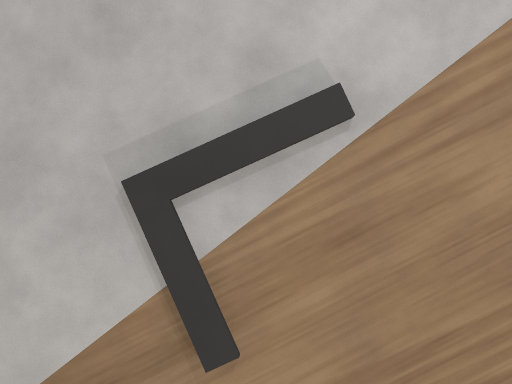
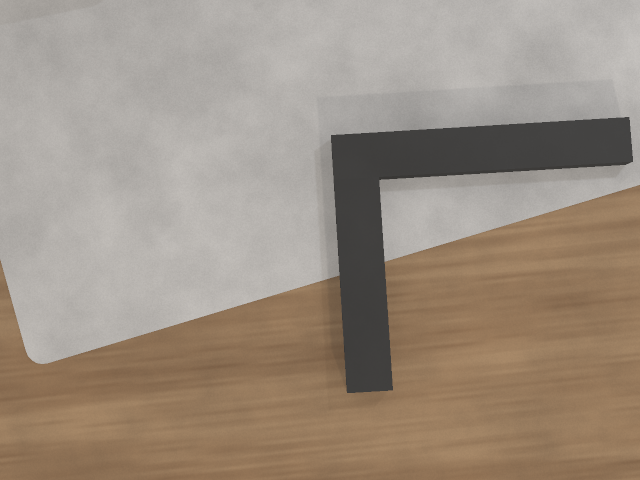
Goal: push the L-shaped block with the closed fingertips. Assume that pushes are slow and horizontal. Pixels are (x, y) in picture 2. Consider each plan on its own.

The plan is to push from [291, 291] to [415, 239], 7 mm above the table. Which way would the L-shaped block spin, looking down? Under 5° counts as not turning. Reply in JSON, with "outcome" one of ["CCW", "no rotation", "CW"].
{"outcome": "CCW"}

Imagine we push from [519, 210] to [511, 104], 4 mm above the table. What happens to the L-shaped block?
It slides, and turns counterclockwise by about 25° (seen from above).

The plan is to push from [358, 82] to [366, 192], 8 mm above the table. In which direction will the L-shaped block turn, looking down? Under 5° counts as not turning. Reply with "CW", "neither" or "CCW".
CCW

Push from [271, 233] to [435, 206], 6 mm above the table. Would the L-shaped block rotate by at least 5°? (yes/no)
no

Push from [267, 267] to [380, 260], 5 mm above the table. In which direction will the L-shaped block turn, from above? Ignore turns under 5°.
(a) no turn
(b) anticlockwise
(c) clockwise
b

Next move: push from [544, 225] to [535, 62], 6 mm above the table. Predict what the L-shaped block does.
It slides, and turns counterclockwise by about 30° (seen from above).

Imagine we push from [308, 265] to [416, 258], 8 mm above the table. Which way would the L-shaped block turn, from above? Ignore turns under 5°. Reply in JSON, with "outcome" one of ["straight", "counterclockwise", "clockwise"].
{"outcome": "counterclockwise"}

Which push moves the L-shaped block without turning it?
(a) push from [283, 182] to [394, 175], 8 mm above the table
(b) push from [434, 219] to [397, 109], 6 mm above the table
(b)

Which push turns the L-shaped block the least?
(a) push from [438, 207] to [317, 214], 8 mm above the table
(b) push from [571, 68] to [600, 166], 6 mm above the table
(a)
